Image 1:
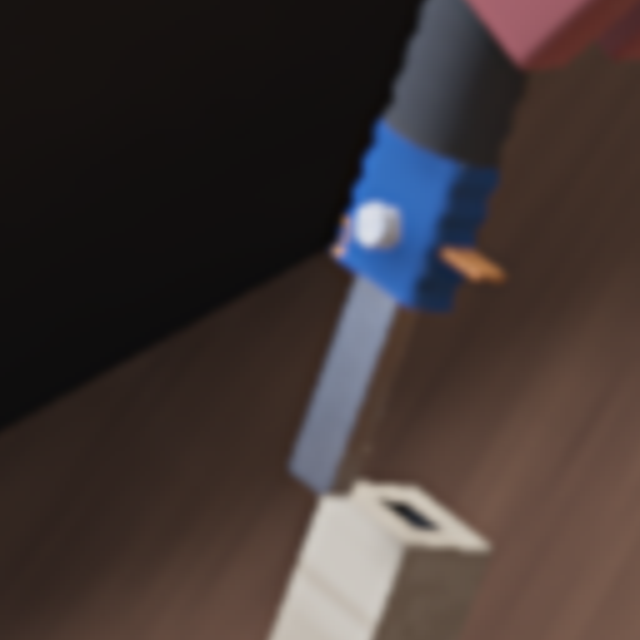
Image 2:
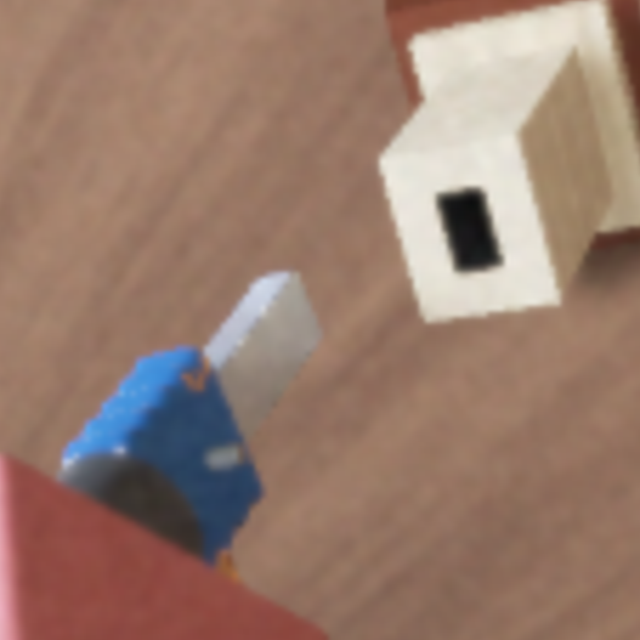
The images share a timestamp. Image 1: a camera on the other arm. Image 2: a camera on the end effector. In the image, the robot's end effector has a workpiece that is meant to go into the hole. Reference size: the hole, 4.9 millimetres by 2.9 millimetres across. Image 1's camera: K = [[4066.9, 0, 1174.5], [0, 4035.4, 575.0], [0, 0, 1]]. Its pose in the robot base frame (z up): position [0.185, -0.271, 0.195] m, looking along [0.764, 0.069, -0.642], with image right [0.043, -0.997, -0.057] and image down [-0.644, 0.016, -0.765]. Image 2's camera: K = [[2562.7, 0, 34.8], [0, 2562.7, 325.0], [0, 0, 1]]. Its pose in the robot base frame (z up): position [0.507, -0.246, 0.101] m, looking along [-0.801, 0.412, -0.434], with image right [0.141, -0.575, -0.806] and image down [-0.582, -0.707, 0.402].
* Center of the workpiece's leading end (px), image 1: [320, 484]
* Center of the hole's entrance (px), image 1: [411, 515]
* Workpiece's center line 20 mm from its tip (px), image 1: [415, 217]
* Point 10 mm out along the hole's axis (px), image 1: [458, 386]
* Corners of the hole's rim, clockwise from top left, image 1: [375, 498], [408, 501], [447, 532], [414, 529]
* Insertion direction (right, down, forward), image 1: [-0.38, 0.89, 0.25]
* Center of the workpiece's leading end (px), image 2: [292, 307]
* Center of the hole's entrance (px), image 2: [469, 230]
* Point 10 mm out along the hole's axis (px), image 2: [423, 300]
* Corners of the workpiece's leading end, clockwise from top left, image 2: [259, 277], [296, 268], [324, 337], [287, 345]
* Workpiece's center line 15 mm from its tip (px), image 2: [200, 429]
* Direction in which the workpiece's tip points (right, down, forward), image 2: [0.39, -0.42, 0.82]
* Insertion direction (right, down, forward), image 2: [0.37, -0.39, 0.84]
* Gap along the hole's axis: 2.5 mm
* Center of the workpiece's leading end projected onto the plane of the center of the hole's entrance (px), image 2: [305, 289]
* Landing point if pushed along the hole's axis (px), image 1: [307, 517]
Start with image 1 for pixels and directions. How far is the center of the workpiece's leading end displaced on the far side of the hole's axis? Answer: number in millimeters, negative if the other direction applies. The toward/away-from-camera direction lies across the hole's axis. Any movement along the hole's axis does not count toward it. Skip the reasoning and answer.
-8.0
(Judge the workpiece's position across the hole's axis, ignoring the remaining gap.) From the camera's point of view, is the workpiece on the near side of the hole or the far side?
The near side.
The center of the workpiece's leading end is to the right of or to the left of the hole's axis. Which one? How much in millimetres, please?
6.5 mm left
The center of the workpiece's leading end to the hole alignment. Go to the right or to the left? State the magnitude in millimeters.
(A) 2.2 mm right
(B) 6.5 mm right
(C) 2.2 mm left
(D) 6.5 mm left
B
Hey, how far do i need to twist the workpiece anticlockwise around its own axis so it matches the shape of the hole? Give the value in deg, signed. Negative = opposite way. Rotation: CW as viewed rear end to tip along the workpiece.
-5
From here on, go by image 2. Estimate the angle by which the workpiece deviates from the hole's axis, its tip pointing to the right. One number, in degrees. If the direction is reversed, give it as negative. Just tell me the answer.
1
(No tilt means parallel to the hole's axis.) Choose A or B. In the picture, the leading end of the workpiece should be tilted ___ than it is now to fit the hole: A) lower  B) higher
A
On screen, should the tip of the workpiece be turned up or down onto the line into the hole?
down
